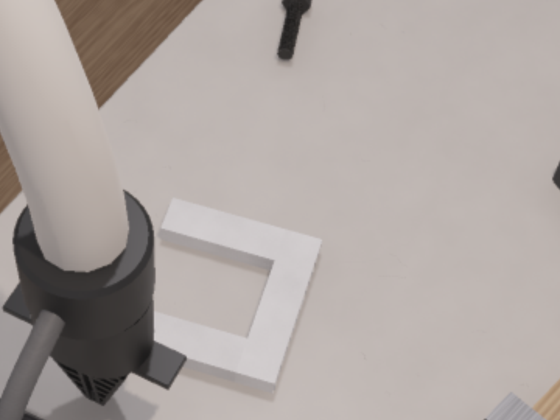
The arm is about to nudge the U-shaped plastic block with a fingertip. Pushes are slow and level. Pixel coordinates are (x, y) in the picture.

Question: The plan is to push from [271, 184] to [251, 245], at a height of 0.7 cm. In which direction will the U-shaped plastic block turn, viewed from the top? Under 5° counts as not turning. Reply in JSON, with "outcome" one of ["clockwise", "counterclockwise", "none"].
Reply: {"outcome": "none"}
